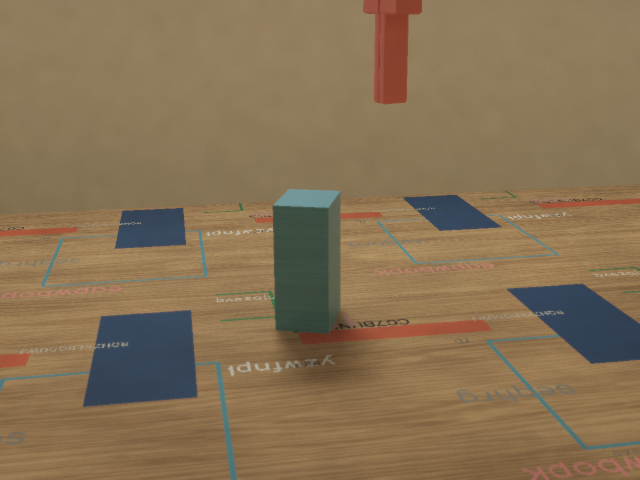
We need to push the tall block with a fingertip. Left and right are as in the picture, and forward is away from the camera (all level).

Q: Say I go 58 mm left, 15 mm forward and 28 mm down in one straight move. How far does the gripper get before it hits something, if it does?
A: All the way
